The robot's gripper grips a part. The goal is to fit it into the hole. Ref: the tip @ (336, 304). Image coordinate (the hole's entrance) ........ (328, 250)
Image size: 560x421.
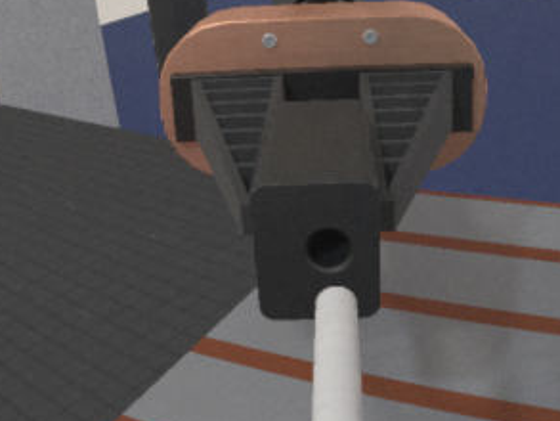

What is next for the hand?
Move the part 1.4 mm left and 0.8 mm away from the camera. Then push it straight in.
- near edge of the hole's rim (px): (328, 230)
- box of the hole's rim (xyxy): [307, 230, 350, 269]
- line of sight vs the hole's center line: 26°
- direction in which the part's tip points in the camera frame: [0.01, -0.33, 0.95]
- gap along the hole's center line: 23.2 mm
